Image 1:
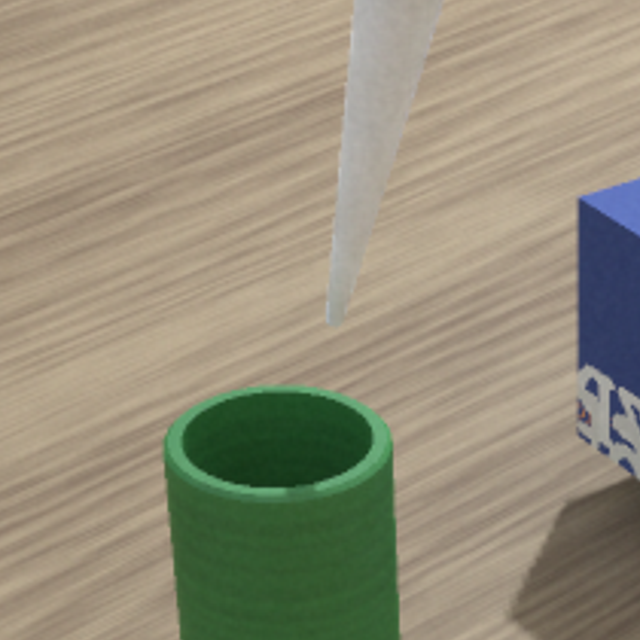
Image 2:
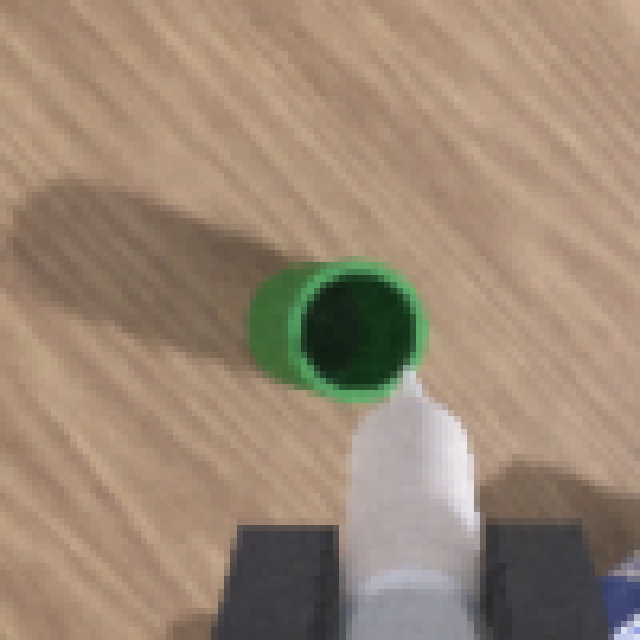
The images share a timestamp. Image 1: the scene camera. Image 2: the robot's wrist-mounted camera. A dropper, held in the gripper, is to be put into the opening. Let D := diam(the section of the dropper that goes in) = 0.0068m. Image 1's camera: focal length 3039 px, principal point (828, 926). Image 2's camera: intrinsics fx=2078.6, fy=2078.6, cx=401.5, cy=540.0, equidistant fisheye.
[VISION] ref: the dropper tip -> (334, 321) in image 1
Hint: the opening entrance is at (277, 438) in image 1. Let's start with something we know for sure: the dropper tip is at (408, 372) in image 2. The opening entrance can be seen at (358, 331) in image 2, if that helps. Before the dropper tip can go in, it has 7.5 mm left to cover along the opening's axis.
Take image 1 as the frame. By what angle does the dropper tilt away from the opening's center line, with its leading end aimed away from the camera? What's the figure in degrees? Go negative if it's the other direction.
12
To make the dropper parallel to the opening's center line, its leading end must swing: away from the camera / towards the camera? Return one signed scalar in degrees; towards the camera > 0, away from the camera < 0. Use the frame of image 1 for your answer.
12
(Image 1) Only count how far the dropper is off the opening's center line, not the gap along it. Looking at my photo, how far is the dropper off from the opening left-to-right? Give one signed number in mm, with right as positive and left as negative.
+4.7 mm
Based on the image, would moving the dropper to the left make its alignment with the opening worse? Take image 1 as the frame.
No
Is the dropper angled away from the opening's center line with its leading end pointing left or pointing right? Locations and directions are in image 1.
Left
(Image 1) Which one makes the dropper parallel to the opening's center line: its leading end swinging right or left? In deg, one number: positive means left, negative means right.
-11
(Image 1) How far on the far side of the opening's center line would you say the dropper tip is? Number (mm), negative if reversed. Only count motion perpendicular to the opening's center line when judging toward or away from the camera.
4.3
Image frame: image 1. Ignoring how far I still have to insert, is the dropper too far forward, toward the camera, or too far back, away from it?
It's too far back.
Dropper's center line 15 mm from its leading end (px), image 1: (366, 161)
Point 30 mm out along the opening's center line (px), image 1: (252, 61)
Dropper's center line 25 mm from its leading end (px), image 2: (409, 427)
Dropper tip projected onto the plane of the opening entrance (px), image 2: (395, 370)
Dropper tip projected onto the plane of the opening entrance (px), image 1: (338, 407)
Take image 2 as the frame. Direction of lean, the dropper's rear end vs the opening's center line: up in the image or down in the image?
Down
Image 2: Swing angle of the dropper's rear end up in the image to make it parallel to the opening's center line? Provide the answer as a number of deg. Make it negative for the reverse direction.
11
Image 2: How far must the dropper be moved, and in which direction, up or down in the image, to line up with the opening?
4.6 mm up
